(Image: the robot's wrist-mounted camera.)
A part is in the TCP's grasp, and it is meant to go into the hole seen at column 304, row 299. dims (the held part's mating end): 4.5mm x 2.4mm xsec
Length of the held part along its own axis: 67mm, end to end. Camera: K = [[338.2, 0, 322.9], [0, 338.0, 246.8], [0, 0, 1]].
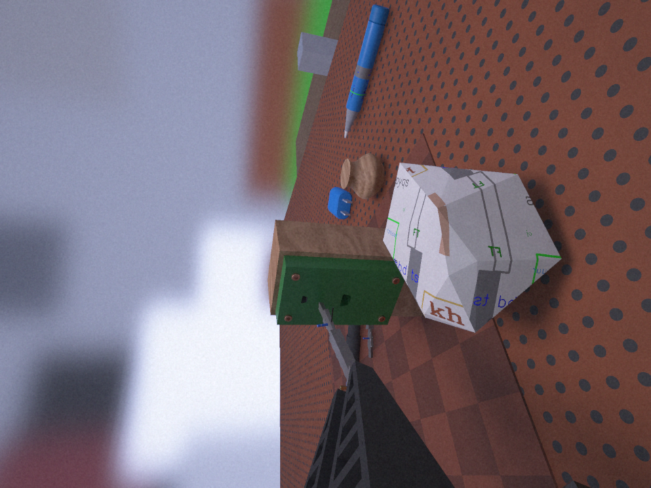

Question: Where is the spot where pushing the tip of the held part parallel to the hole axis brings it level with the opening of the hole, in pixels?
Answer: (320, 302)

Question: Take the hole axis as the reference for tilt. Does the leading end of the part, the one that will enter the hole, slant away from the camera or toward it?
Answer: away

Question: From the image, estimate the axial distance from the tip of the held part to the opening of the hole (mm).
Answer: 2 mm

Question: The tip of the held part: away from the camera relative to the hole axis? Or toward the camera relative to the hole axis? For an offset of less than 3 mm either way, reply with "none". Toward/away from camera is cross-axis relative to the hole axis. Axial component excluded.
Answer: away

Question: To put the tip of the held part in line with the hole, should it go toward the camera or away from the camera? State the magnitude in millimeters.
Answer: toward, 5 mm

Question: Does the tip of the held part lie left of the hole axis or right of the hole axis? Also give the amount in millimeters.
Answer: right, 8 mm

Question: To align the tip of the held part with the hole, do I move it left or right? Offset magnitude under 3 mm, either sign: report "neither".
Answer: left

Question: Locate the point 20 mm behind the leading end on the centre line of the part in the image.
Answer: (332, 330)

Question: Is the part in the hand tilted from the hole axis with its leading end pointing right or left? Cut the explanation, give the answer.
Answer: left

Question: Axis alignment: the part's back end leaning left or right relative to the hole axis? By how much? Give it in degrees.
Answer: right, 7°

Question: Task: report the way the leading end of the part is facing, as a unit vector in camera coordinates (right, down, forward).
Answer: [-0.29, -0.45, 0.85]

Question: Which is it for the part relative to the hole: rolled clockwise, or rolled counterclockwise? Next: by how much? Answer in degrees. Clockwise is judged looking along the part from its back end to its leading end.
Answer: Hard to tell from this view: probably between 4° clockwise and 33° counterclockwise. A closer look or another angle would help.

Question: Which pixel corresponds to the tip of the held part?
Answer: (320, 305)
